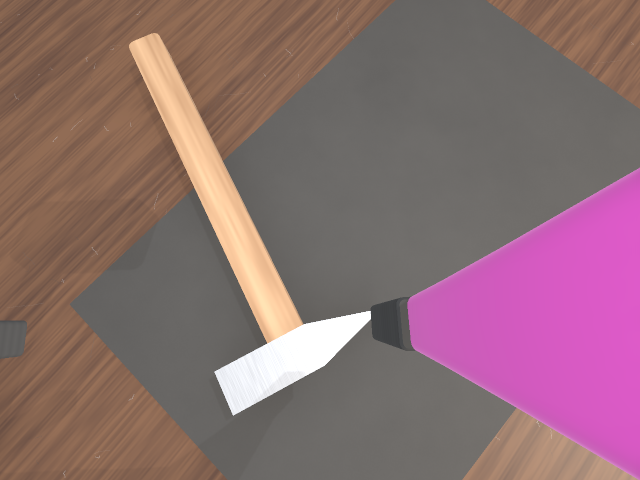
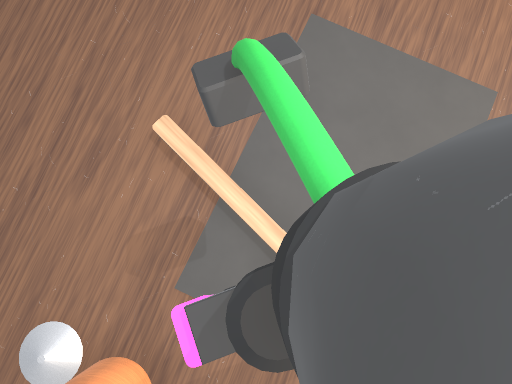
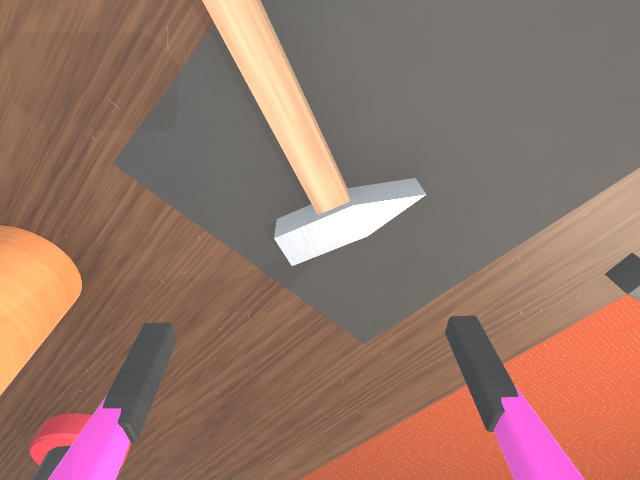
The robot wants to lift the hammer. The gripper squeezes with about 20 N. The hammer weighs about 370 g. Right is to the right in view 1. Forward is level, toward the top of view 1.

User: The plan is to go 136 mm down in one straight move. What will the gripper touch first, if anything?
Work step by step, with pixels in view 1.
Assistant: Path of the gripper's tip: (199, 330) to (268, 324)
Height above the table: 118 mm to -18 mm
After 94 mm, a finger hits the hammer at (360, 329).
Answer: The hammer
